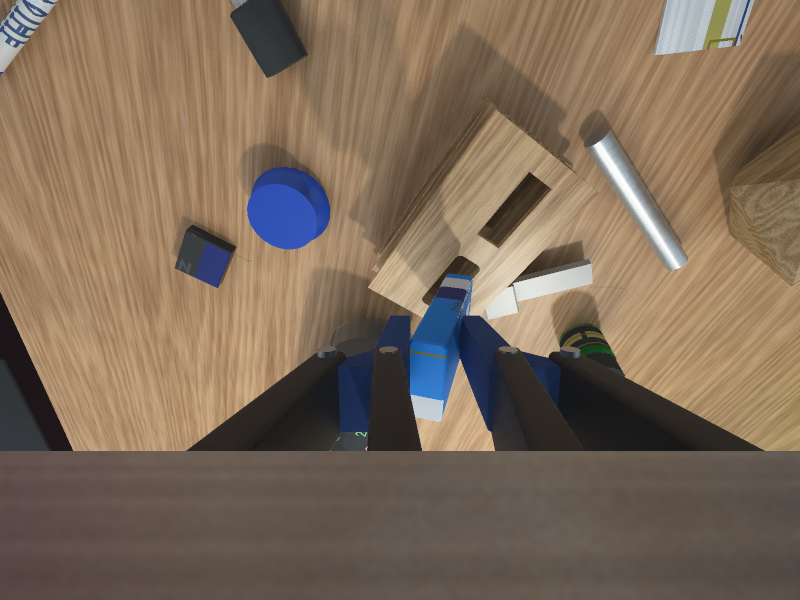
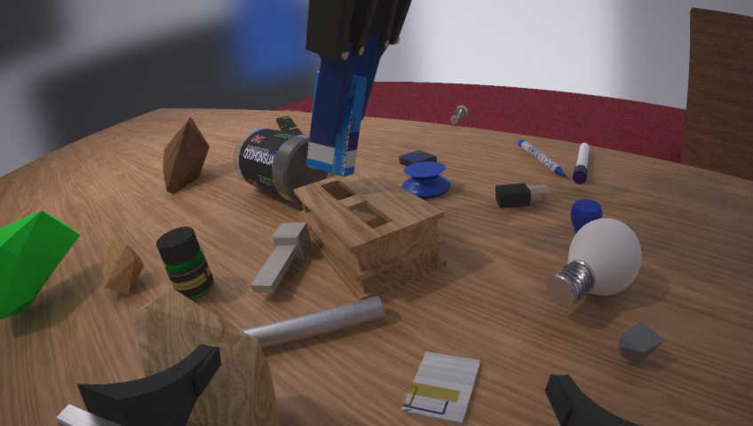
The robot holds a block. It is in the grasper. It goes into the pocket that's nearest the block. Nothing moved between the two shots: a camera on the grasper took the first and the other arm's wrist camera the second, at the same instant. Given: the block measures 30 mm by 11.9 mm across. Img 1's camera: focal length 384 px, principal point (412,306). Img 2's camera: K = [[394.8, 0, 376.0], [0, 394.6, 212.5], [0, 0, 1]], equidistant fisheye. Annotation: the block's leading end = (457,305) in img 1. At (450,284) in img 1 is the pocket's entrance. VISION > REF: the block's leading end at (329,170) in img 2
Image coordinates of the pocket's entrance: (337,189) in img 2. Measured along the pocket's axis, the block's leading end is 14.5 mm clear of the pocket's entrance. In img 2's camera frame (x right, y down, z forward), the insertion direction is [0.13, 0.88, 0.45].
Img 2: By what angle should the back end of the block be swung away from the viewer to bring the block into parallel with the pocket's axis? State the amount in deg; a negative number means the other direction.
-5
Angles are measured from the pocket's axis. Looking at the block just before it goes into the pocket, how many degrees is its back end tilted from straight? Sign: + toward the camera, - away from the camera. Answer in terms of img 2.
-5°
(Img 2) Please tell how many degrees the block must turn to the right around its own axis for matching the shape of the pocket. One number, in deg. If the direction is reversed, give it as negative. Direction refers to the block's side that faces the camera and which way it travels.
-34
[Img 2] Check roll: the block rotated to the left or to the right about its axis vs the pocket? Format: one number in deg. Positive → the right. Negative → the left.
34
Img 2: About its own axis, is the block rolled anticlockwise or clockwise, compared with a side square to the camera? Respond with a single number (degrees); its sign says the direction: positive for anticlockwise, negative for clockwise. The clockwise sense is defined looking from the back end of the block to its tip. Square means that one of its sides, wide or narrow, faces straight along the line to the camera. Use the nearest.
-33
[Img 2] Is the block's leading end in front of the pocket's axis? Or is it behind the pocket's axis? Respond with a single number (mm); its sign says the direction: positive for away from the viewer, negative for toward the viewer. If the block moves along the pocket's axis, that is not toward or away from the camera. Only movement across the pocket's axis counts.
-1.0
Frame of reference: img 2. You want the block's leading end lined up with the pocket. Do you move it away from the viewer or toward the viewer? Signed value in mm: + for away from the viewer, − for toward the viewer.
1.0
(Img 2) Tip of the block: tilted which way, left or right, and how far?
17° to the left
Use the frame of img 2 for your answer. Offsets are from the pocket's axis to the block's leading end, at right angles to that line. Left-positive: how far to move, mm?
-2.8 mm
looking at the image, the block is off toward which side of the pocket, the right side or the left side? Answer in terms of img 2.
the left side
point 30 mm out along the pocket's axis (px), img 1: (453,324)
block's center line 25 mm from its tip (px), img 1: (446,331)
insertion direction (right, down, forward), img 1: [0.03, -0.59, 0.81]
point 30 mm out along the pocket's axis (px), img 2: (329,145)
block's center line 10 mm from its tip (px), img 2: (331,154)
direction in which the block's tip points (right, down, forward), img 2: [-0.14, 0.93, 0.34]
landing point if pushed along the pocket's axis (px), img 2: (333,191)
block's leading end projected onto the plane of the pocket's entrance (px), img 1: (455,287)
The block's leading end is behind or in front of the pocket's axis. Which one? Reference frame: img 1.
behind
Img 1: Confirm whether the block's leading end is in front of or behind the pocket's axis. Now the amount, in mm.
behind, 1.9 mm
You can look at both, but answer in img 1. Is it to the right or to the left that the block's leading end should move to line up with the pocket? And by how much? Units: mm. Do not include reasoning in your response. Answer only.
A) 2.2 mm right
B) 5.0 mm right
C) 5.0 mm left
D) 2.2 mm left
D
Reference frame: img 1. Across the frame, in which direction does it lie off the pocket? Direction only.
right
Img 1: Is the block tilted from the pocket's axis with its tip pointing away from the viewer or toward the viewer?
away
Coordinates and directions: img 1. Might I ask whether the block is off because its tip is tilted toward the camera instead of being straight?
No
